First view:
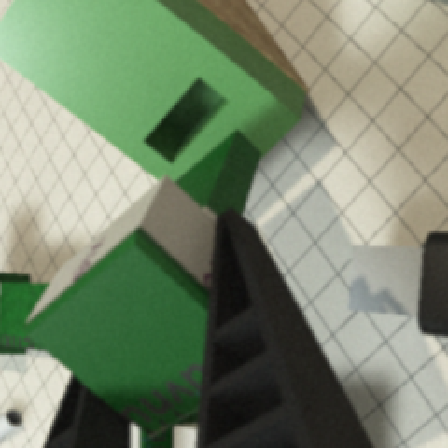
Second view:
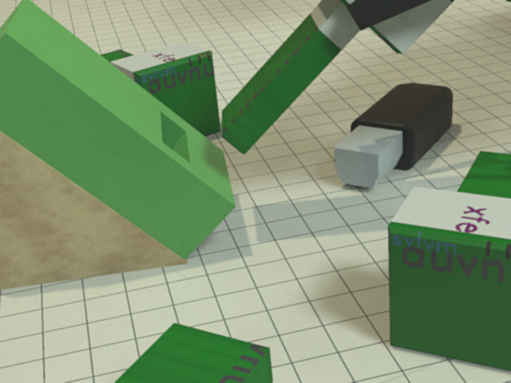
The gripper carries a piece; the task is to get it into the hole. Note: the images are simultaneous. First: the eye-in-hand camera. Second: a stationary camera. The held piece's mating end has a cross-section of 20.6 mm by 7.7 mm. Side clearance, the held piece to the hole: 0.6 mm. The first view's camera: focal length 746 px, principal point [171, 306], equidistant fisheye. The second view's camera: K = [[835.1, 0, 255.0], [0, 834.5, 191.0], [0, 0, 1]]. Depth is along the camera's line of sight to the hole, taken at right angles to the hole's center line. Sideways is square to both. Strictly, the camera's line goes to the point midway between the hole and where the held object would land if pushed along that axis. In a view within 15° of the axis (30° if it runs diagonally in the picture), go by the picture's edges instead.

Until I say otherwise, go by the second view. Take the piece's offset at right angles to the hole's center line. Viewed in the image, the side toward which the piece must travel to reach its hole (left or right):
Left
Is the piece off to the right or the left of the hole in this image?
The right
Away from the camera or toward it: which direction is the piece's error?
Away from the camera.
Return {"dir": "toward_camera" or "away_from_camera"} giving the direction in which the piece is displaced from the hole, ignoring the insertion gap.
{"dir": "away_from_camera"}
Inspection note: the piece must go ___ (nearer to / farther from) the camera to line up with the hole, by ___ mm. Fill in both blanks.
Nearer to, 4 mm
